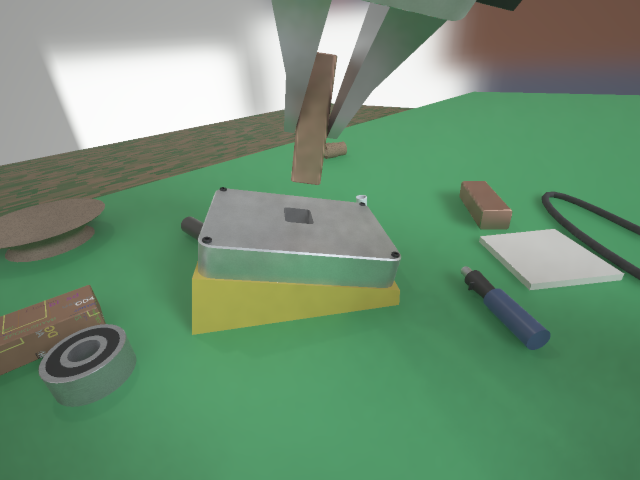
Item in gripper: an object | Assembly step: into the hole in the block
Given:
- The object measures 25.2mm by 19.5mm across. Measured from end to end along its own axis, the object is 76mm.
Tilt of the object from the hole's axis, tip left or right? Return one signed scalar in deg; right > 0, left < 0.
2
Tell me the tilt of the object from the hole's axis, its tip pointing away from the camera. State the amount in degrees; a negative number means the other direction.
-1
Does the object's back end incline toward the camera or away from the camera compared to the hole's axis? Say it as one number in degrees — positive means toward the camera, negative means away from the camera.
-1
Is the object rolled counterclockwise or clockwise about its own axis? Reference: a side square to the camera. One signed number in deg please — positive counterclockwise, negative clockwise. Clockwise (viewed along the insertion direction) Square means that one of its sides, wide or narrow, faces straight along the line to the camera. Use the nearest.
0
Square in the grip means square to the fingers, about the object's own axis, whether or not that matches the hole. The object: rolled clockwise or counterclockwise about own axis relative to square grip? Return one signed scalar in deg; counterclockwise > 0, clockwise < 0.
-8
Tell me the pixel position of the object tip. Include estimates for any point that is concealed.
x=306, y=178
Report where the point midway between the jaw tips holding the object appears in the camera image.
x=310, y=130
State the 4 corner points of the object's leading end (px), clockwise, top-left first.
x=294, y=172, x=319, y=175, x=319, y=185, x=291, y=181
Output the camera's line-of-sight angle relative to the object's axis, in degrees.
74°
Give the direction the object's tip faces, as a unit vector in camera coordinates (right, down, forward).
[-0.13, 0.89, 0.43]
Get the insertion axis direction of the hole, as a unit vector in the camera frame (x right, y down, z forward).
[-0.17, 0.88, 0.45]
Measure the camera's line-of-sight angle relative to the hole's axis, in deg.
67°
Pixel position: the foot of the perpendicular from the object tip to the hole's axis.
x=303, y=178
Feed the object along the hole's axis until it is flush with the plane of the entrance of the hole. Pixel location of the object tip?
x=300, y=215
